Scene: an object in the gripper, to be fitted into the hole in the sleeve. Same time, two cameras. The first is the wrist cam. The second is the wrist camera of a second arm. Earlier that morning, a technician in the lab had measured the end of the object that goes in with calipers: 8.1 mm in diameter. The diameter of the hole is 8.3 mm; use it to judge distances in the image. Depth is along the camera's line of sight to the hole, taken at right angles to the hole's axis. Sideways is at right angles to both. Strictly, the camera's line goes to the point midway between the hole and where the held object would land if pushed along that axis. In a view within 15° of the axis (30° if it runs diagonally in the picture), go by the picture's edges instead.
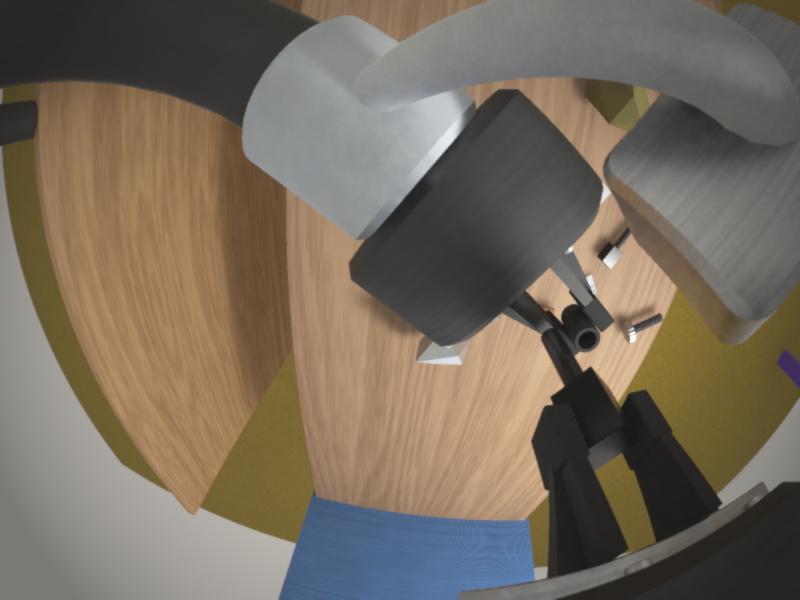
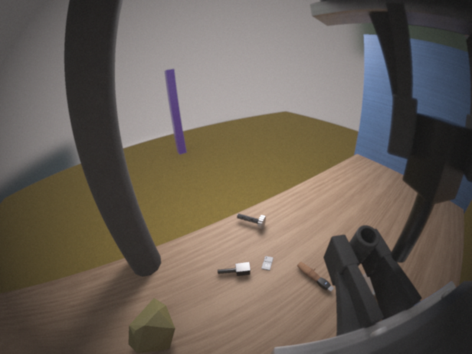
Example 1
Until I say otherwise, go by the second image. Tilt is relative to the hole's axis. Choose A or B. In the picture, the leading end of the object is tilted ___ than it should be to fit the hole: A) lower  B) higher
A
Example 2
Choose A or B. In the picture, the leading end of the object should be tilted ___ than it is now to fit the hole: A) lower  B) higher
B
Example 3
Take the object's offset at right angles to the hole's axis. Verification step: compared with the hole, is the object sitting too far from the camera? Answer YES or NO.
YES
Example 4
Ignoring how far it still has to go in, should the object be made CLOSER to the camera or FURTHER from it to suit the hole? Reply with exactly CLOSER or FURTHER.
CLOSER
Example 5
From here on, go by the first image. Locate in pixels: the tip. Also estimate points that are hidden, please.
(549, 335)
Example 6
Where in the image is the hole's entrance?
(587, 340)
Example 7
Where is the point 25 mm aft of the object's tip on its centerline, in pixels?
(573, 378)
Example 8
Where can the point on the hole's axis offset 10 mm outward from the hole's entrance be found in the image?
(594, 352)
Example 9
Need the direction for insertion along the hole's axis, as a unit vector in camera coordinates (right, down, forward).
[0.22, -0.37, 0.90]
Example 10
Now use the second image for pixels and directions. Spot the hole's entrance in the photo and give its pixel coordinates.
(368, 235)
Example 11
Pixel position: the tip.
(398, 256)
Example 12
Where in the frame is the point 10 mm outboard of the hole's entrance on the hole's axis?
(378, 220)
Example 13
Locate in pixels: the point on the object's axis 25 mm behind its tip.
(423, 206)
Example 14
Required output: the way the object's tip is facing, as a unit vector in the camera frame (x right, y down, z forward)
[0.09, 0.90, 0.43]
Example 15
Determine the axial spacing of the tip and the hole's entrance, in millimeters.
0.8
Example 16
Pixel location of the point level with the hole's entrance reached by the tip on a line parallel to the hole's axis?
(397, 257)
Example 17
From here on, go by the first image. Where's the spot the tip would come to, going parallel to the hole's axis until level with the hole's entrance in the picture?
(549, 334)
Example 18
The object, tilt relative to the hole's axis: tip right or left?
Left
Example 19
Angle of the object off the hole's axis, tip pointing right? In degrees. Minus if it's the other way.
-4
